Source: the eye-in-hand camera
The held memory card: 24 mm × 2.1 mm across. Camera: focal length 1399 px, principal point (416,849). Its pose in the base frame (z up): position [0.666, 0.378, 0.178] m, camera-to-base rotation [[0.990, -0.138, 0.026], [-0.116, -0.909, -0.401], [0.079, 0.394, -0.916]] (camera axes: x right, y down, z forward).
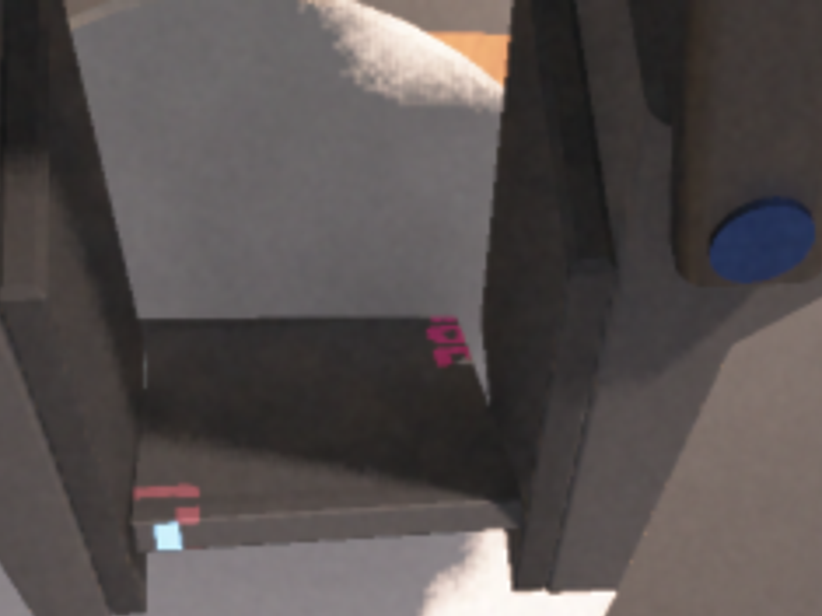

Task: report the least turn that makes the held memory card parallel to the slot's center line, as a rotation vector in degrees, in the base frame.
[-17, 0, 0]

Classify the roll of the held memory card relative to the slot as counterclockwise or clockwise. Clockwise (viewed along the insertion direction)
Counterclockwise

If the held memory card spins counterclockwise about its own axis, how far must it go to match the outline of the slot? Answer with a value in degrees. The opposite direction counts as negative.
-2

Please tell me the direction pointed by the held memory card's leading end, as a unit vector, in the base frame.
[0.00, 0.29, -0.96]

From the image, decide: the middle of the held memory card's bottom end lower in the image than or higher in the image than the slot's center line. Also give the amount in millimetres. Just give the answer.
0 mm

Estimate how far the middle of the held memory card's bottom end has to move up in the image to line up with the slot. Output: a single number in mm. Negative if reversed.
0

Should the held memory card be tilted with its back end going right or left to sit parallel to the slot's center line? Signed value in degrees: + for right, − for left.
-2

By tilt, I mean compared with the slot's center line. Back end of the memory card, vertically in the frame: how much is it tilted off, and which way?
17°, down

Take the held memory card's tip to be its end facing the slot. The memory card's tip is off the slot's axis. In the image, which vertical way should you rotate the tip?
Down

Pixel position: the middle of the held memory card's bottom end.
(305,336)

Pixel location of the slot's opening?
(275,339)

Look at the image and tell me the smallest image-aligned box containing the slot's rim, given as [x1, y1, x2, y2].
[112, 315, 433, 363]

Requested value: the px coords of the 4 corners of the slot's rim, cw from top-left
(112,318), (433,315), (433,359), (116,363)

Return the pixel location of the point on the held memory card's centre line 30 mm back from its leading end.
(328,511)

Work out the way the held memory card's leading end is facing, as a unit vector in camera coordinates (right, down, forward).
[-0.11, -0.64, 0.76]

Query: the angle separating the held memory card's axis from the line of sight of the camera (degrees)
20°

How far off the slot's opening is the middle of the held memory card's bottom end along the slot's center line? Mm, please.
Can't tell exactly when looking along the axis: about 0 to 7 mm. A look from the side would settle it.

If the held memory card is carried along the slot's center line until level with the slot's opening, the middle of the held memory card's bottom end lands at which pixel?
(304,336)
